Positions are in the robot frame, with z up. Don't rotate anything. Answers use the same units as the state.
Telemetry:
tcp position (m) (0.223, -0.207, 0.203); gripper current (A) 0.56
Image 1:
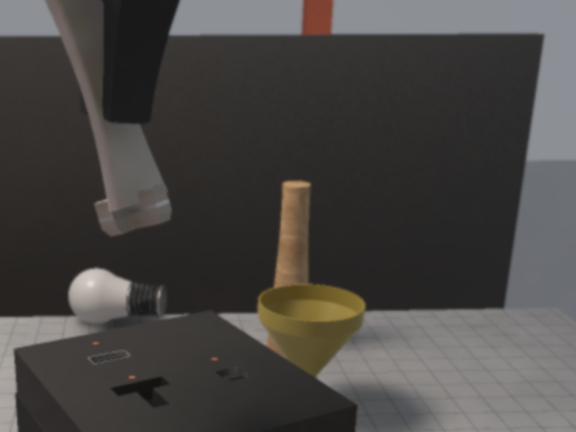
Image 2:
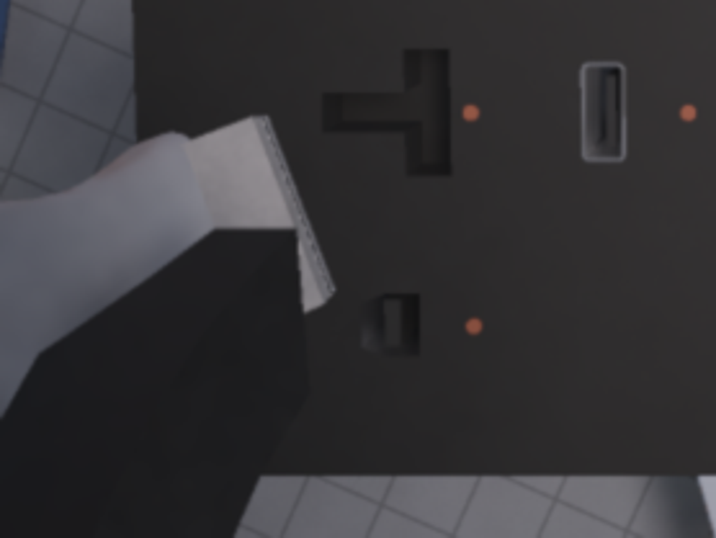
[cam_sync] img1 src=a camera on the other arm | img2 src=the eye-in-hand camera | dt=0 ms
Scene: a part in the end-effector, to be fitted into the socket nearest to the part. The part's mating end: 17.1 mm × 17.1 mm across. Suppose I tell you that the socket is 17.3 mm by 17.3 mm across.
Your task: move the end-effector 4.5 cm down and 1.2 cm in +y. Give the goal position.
(0.223, -0.195, 0.158)
